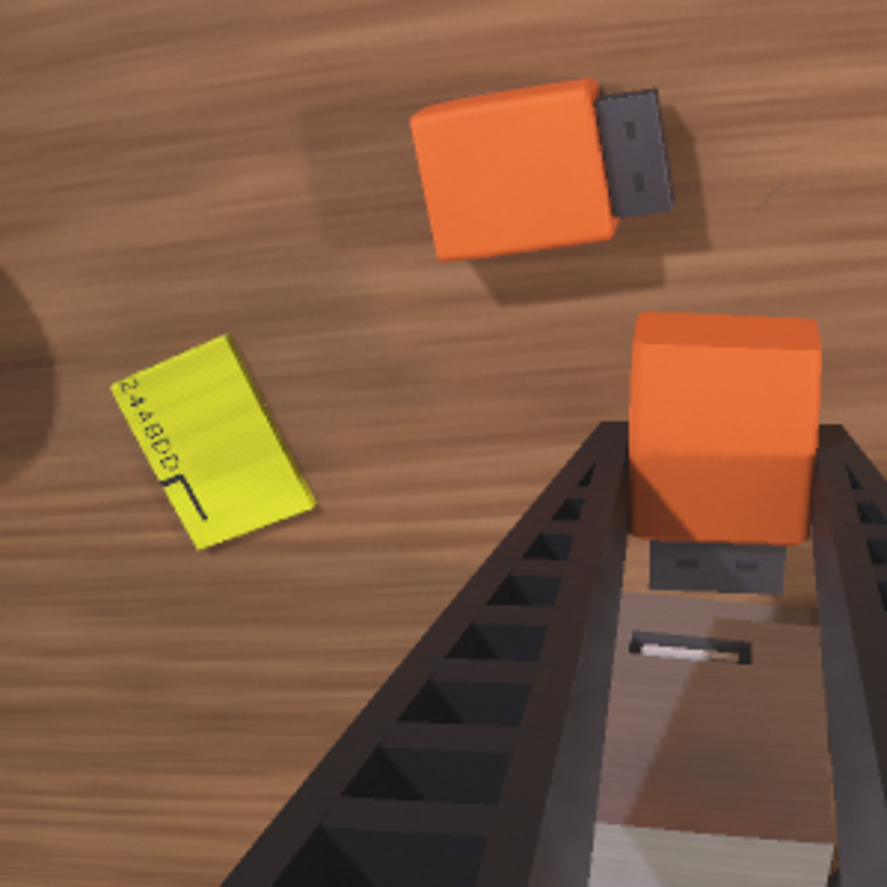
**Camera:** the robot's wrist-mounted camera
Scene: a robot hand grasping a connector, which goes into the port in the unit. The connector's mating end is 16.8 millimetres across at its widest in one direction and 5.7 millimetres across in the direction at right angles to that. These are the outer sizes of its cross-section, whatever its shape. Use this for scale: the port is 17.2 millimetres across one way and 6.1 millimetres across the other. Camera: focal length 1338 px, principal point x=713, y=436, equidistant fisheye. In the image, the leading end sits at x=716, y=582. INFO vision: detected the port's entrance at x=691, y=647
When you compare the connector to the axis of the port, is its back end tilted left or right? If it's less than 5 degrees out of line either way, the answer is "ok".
ok

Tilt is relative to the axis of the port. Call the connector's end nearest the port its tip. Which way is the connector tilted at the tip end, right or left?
Right

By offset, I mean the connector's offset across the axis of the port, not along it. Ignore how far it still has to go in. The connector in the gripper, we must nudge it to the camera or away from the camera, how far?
Away from the camera, 10.3 mm.

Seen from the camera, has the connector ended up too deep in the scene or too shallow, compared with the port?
Too shallow

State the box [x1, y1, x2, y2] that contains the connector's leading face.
[648, 568, 782, 595]

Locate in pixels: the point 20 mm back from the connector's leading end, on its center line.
x=722, y=438

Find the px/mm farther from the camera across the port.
3.8

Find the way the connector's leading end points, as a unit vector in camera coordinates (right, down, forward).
[-0.04, 0.91, 0.40]

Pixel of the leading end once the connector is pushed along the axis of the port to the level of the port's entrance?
x=704, y=690
